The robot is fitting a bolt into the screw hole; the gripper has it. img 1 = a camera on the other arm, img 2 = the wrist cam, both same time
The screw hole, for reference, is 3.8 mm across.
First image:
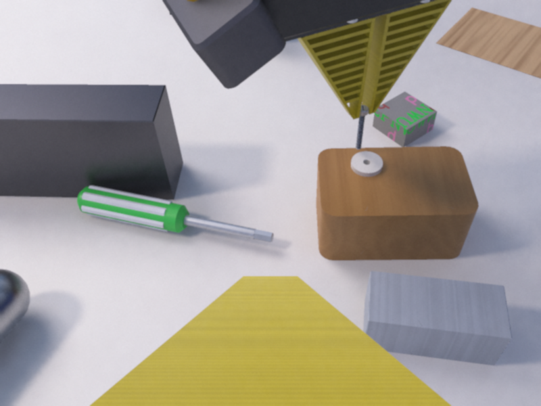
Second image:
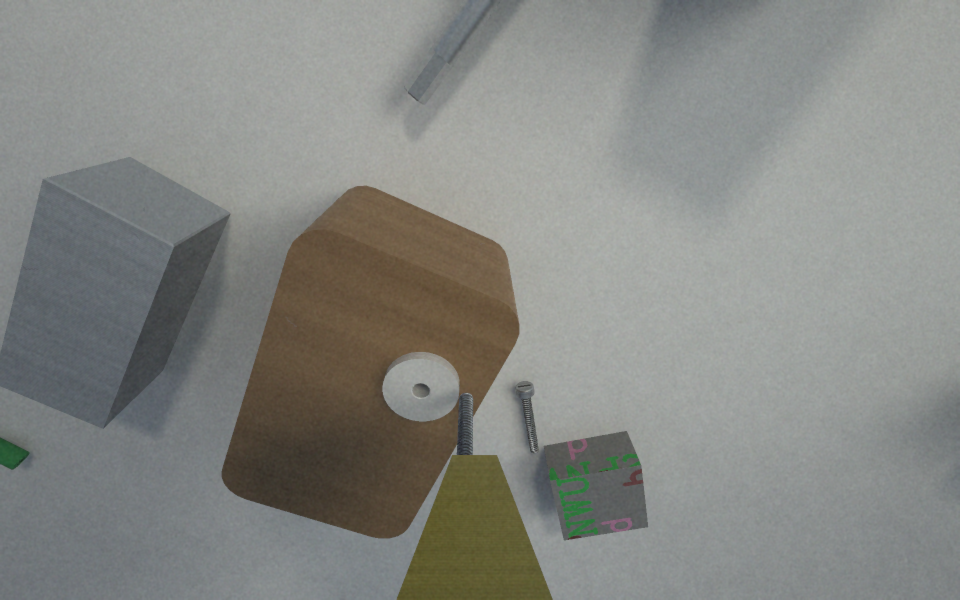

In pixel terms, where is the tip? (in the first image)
(358, 147)

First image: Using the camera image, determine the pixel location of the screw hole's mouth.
(367, 161)

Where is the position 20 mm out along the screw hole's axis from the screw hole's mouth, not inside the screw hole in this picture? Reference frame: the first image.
(371, 132)

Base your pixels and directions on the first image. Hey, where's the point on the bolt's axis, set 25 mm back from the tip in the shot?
(362, 110)

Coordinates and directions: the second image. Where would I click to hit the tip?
(466, 397)

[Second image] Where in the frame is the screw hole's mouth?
(420, 391)

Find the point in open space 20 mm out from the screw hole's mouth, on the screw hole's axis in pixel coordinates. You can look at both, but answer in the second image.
(409, 460)

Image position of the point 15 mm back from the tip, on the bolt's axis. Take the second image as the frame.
(464, 449)

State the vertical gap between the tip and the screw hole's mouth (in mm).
1.9 mm

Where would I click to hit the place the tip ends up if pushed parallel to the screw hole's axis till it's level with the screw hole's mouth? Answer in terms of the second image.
(466, 392)

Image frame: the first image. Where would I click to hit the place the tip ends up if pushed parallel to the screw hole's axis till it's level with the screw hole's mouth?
(358, 150)

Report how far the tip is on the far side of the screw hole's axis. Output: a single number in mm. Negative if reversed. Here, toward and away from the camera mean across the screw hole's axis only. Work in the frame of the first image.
+8.1

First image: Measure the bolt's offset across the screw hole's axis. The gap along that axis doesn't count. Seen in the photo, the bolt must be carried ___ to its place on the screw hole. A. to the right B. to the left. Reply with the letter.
A

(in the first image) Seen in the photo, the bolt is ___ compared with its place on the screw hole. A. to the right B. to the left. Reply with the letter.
B
